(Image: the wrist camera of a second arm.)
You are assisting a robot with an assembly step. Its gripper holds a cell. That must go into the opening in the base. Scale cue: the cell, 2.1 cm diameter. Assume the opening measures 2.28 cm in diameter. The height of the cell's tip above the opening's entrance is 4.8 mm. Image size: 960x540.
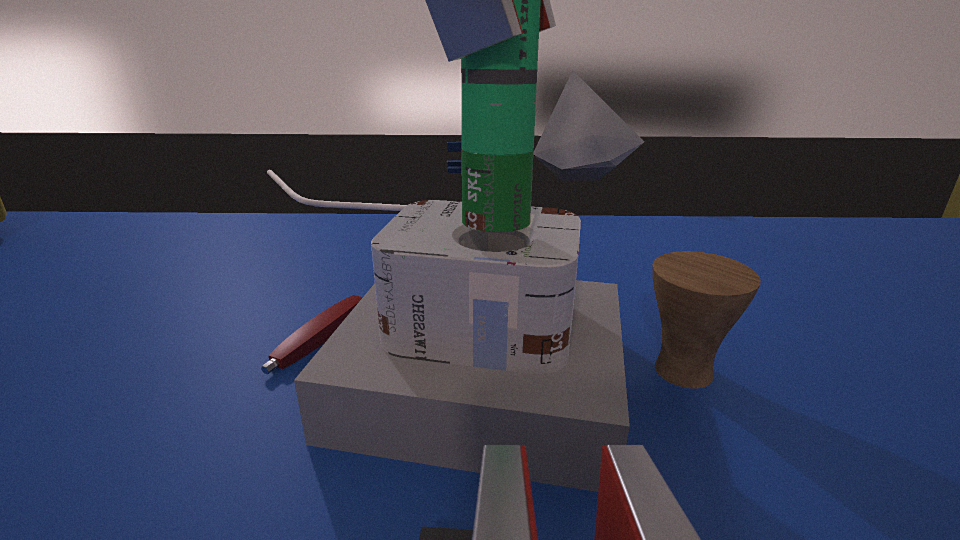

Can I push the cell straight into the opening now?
Not yet. Tilt the cell's tail end 4° toward the camera, pivoting on its tip. Move the cell 2.1 mm away from the camera. Then guide it straight in.
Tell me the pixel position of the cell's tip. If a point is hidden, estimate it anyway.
(496, 222)
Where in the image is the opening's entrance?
(494, 234)
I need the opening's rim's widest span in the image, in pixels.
72 px
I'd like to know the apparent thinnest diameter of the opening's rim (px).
27 px
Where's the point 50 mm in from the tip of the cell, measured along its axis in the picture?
(499, 45)
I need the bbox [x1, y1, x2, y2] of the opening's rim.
[458, 221, 530, 249]
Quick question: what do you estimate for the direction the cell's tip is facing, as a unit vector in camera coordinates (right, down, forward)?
[-0.01, 0.93, 0.37]
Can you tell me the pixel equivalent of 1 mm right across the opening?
3.2
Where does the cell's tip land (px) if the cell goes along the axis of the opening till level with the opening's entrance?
(495, 237)
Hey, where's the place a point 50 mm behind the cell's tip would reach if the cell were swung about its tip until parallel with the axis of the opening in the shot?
(499, 45)
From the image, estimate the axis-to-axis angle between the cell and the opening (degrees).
4°
